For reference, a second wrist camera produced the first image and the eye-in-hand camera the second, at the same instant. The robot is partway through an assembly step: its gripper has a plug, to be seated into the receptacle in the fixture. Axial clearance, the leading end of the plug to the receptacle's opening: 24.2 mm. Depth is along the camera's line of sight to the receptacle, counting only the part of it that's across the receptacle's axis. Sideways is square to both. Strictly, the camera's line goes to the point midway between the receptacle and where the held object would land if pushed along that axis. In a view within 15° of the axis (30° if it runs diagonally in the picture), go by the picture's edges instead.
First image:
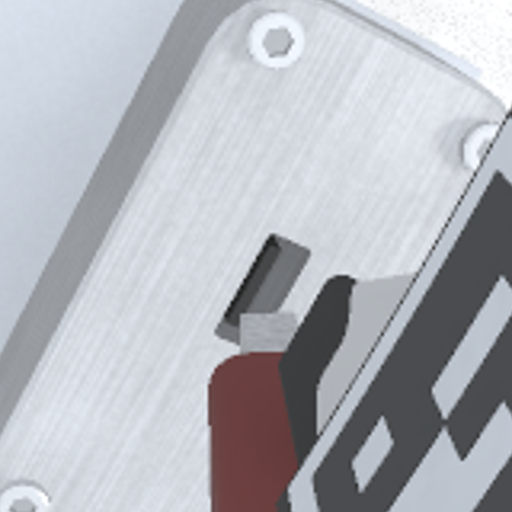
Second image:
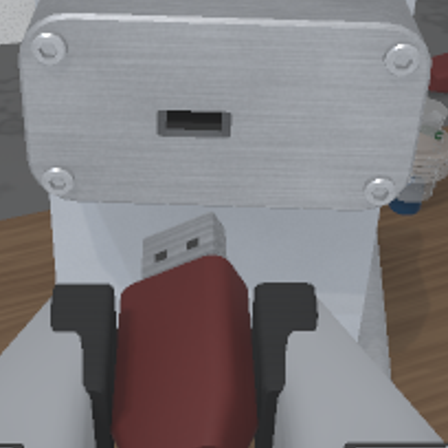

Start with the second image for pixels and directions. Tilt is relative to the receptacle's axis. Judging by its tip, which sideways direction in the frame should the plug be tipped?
Right
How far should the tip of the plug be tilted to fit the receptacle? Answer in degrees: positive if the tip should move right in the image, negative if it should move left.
+2°
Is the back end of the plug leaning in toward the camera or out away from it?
away
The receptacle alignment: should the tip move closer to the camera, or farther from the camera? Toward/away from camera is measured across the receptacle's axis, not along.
closer
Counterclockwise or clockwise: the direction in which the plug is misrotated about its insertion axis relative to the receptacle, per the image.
counterclockwise
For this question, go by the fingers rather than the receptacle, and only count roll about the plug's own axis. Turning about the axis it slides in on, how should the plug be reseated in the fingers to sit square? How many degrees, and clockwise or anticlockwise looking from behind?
28 degrees clockwise
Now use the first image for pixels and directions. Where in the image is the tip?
(267,378)
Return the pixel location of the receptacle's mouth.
(262,293)
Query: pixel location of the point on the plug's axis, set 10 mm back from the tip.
(278,438)
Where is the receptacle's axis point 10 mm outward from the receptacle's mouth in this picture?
(282,335)
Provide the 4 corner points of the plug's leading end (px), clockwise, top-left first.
(239,312), (295,310), (294,439), (240,442)
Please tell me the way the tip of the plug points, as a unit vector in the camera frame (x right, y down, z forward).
[0.01, -0.22, 0.98]
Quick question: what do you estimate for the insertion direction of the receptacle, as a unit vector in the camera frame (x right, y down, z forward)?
[-0.10, -0.24, 0.97]
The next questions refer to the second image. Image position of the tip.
(184,233)
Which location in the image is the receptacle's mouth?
(194,124)
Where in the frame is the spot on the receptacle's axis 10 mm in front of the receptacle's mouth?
(192,155)
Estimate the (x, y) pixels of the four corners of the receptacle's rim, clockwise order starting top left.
(157,109), (231,112), (230,138), (157,136)
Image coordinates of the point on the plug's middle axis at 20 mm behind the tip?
(184,334)
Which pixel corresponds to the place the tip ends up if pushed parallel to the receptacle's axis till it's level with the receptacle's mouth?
(188,150)
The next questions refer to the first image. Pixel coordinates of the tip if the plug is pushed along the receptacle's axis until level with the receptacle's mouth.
(222,266)
